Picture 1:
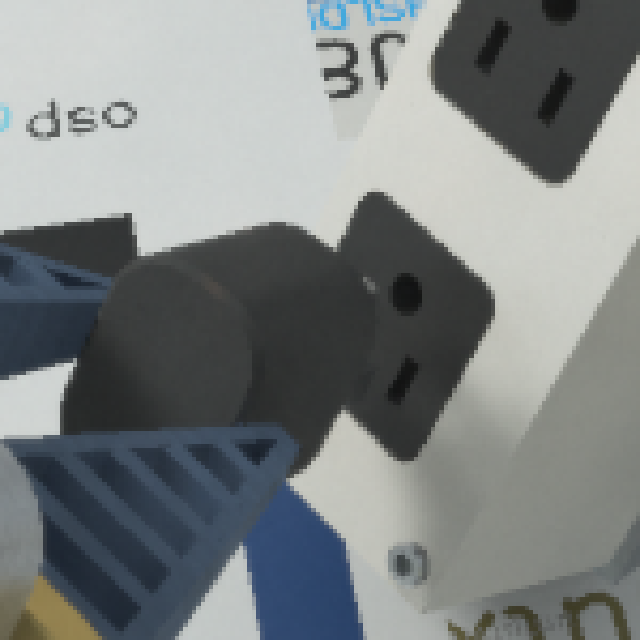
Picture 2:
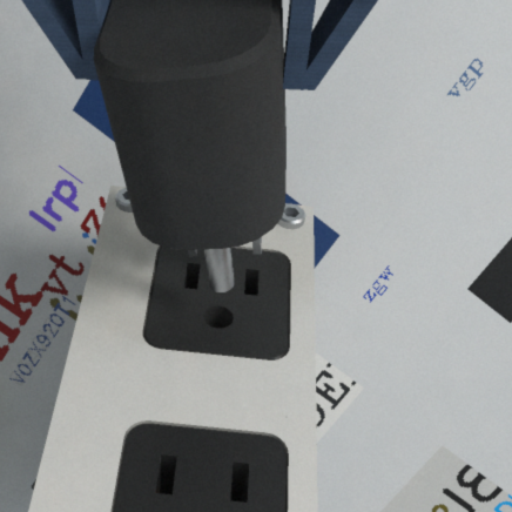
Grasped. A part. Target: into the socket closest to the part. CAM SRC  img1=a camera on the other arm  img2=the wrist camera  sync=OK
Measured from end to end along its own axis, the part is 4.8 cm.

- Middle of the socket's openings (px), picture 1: x=389, y=327
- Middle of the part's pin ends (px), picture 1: x=348, y=327
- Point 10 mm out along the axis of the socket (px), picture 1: x=344, y=332
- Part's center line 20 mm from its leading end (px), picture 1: x=273, y=353
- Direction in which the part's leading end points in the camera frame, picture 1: [0.50, -0.26, 0.83]
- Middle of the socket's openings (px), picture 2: x=220, y=296
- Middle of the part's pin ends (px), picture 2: x=224, y=264
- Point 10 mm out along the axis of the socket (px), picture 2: x=224, y=259
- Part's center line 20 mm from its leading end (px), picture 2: x=212, y=176
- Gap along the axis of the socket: 9.8 mm
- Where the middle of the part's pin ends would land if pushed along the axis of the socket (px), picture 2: x=220, y=299
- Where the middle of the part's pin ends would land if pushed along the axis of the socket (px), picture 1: x=391, y=322

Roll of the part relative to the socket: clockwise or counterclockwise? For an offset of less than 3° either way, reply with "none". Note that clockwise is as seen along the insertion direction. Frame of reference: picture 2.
none

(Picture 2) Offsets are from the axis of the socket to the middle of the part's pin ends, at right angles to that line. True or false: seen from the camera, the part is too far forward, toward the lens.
True

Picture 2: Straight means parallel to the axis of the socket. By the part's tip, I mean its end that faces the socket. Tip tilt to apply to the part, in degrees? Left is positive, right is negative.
+11°

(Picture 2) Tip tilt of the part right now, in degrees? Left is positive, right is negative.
-11°
